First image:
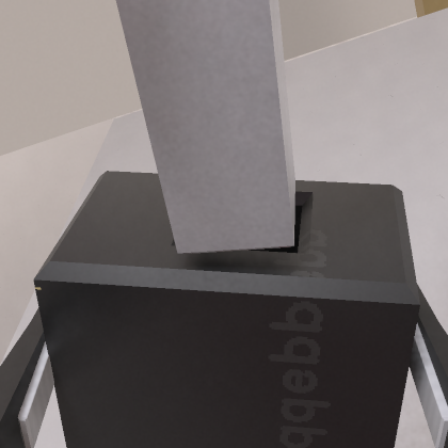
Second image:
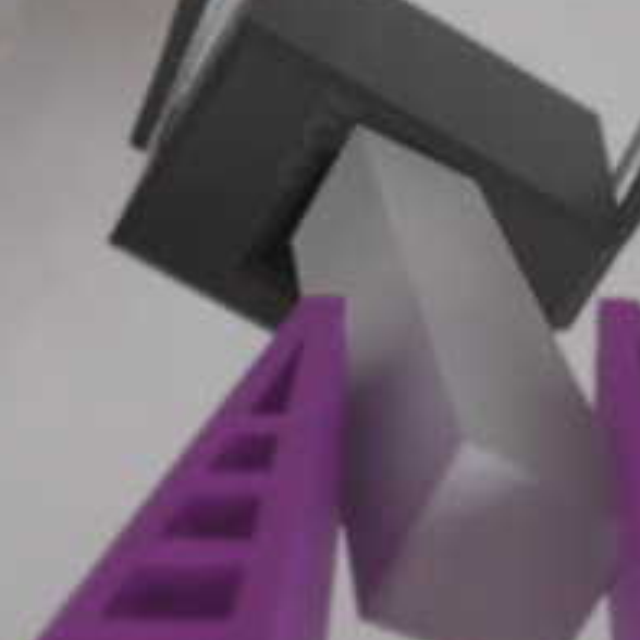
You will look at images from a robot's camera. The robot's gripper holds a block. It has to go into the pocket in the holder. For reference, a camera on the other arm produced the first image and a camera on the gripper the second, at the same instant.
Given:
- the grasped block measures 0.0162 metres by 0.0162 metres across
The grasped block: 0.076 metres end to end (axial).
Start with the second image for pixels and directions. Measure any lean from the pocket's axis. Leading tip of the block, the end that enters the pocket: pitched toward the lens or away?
Away
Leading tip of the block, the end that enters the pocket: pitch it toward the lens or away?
Toward the lens
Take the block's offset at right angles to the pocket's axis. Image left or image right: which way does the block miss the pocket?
Image right
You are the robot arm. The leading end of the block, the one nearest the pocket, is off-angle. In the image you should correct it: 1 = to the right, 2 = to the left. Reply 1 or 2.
1
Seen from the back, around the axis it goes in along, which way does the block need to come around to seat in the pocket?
Clockwise
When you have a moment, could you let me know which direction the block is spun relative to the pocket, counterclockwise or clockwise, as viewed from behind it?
Counterclockwise
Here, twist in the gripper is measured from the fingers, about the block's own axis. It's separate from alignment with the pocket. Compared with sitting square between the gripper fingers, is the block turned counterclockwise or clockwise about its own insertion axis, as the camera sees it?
Clockwise
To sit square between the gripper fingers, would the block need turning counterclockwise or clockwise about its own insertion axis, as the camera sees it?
Counterclockwise
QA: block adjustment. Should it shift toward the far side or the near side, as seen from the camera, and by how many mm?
Far side, 7.9 mm
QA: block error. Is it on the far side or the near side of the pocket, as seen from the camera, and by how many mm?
Near side, 7.9 mm
